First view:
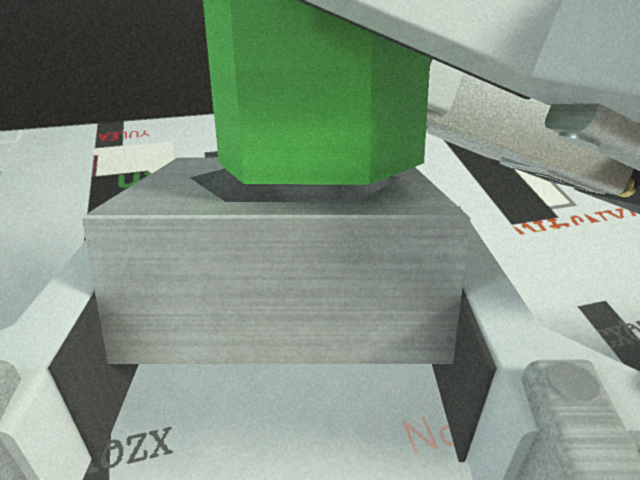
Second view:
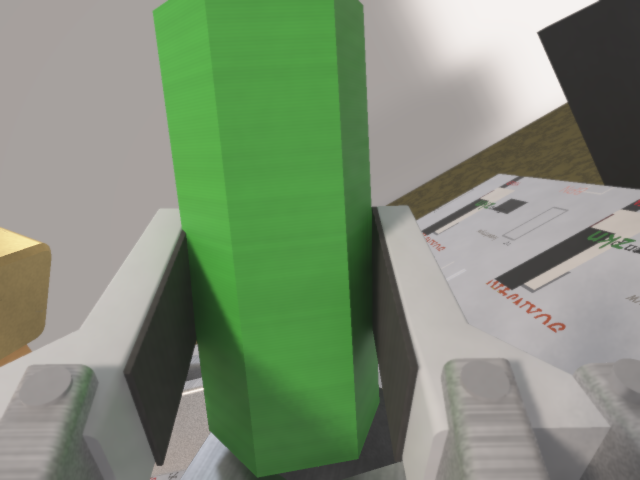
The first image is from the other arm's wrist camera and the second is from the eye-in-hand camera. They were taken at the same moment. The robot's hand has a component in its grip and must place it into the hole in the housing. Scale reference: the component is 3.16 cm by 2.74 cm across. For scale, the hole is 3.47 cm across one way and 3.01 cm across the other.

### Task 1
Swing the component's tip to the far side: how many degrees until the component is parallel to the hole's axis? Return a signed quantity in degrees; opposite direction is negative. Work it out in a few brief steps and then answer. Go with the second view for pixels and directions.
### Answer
If it were straight, the component would be seen about 55° from end-on
It's seen about 56° from end-on
Its rear end leans 56 - 55 = 1° to the far side, so its tip points to the near side
Answer: +1
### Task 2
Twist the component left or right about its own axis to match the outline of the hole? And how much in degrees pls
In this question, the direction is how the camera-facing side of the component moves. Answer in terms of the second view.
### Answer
right, 7°
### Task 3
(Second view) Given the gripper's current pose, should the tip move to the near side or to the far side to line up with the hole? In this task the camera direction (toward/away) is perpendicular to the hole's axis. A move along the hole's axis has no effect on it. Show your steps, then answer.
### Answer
The second view: tip at (296, 416), hole at (325, 419)
The first view: tip at (318, 163), hole at (295, 177)
Let g be the gap along the axis, d the offset away from the second view's camera, and s the offset to the right in the second view
s ≈ -5.3 mm
In the second view it looks 1.0 mm out along the axis: 0.81 g + 0.59 d + 0.02 s = 1.0
In the first view it looks 3.6 mm across the axis (right is positive): -0.97 d - 0.23 s = 3.6
Solving: g = 3.2 mm, d = -2.5 mm
Answer: far side
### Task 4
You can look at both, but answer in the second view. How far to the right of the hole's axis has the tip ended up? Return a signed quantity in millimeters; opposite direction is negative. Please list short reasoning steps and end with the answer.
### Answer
Tip at (296, 416), hole at (325, 419)
Gap along the axis ≈ 3.2 mm
Pushed straight in, it lands at (298, 431)
Its miss has a component of 28.1 px left
Scale that way ≈ 5.33 px/mm
Offset = 28.1 / 5.33 = 5.3 mm
Answer: -5.3
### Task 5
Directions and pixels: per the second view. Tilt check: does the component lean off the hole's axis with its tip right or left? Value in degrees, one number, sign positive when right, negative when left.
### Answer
0
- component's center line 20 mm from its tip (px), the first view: (315, 19)
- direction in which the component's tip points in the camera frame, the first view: [0.02, 0.94, 0.34]
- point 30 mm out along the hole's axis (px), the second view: (314, 270)
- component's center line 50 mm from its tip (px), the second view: (272, 137)
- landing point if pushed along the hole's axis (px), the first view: (318, 183)
